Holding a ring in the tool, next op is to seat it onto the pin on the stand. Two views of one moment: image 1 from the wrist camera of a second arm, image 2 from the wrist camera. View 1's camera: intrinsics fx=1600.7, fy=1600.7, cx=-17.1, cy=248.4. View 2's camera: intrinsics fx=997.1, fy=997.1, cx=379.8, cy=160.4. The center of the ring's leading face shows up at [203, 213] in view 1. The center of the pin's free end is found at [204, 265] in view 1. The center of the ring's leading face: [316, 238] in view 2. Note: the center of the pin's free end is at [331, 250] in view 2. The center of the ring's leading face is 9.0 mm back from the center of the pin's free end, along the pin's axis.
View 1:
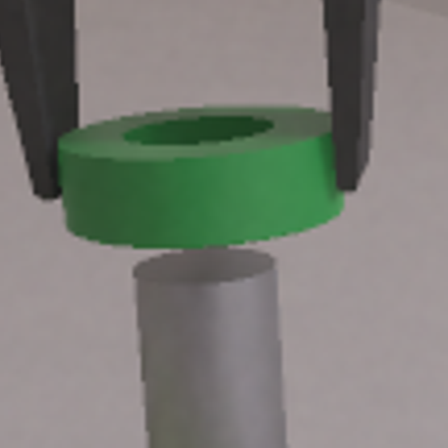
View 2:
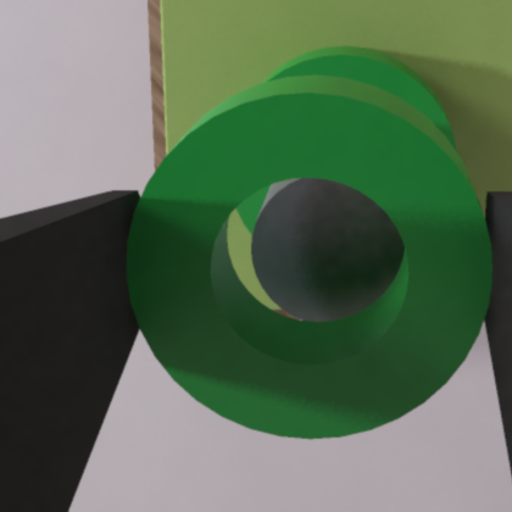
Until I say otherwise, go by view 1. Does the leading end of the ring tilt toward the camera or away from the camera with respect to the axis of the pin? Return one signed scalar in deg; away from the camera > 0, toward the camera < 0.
0

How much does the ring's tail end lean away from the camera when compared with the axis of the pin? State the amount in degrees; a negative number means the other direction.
0

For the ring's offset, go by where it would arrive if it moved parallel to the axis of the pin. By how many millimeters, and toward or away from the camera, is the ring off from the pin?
4.8 mm toward the camera.
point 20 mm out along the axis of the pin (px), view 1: [194, 132]
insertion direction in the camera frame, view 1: [0.10, 0.97, 0.24]
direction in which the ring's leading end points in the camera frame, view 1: [0.10, 0.97, 0.24]
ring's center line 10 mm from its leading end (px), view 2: [311, 266]
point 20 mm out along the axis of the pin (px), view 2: [323, 309]
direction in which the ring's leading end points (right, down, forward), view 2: [0.00, -0.24, 0.97]
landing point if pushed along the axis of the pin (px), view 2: [320, 216]
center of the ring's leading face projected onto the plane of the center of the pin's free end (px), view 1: [207, 273]
